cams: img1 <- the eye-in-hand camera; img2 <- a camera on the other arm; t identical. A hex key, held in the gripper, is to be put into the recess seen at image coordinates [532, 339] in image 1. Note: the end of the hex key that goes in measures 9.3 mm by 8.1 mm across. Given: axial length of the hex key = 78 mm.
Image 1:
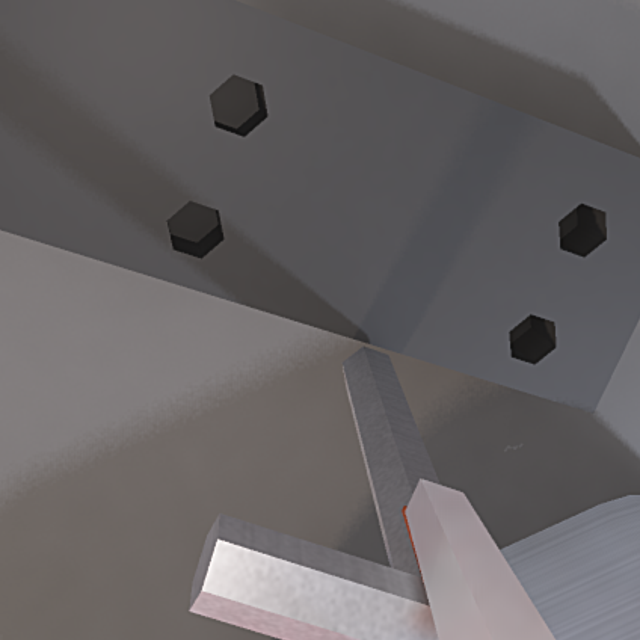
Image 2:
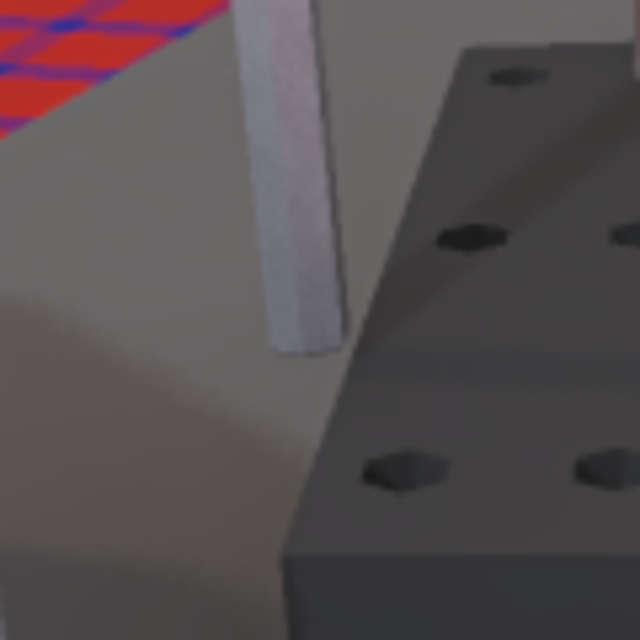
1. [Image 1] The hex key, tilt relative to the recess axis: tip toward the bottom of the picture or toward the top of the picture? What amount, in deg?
Down, 1 degree
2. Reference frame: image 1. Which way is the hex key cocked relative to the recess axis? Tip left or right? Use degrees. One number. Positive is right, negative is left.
+7
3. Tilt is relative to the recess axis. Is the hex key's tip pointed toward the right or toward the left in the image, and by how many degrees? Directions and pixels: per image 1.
Toward the right, 7°
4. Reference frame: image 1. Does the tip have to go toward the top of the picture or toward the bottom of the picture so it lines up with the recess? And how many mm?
Up, 3.5 mm
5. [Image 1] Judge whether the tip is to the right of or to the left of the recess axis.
Left
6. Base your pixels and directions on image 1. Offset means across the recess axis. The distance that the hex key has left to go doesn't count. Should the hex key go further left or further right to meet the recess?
right
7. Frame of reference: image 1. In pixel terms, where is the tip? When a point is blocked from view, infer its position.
(366, 369)
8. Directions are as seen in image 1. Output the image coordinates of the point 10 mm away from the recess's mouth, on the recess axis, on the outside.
(557, 359)
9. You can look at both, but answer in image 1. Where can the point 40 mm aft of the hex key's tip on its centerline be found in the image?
(401, 478)
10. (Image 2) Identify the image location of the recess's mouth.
(405, 470)
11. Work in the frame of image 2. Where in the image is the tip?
(311, 346)
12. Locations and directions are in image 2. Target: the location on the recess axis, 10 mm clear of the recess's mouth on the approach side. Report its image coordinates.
(398, 378)
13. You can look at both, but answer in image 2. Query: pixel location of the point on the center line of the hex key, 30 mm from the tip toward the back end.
(282, 72)
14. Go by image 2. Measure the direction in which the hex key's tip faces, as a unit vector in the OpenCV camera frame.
[0.09, 0.93, 0.36]
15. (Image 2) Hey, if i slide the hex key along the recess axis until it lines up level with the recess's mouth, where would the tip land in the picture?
(312, 360)
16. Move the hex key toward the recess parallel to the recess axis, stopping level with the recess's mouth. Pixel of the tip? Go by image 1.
(364, 366)
